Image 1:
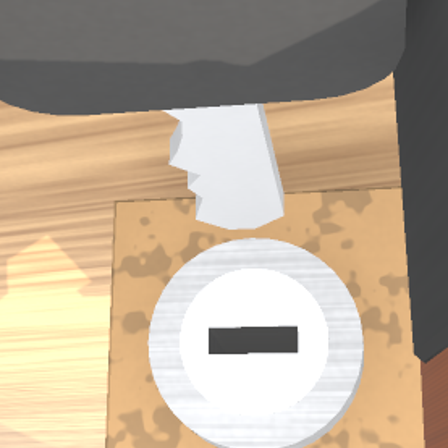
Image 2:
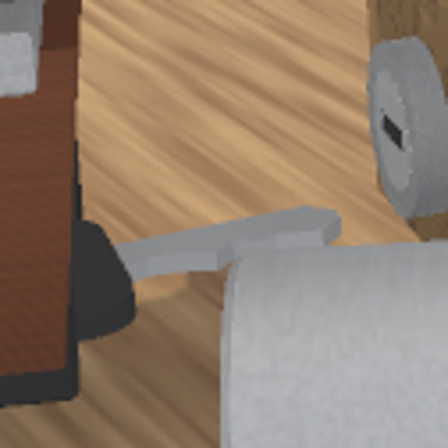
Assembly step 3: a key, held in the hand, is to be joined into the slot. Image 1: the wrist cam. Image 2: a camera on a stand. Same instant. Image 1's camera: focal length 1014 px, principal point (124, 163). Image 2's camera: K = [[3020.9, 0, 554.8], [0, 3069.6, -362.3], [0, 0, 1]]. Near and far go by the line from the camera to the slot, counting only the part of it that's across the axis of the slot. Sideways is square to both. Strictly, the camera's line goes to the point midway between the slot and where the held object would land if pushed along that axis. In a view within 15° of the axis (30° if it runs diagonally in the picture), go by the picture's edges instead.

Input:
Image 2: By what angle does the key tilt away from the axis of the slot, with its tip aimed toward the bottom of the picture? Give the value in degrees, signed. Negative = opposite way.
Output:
-1

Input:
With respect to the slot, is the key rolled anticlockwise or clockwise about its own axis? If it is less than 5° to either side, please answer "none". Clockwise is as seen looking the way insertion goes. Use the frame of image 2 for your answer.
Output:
none

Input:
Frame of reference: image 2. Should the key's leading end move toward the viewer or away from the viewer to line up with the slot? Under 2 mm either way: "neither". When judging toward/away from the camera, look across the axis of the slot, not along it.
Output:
Toward
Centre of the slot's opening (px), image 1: (253, 340)
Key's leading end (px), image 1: (242, 217)
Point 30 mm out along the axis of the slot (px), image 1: (203, 246)
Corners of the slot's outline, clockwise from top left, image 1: (208, 327), (297, 325), (298, 353), (208, 354)
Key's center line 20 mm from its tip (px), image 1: (209, 124)
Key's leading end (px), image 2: (338, 222)
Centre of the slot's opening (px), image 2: (392, 130)
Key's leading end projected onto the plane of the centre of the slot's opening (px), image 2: (397, 211)
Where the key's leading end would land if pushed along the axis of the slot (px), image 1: (251, 241)
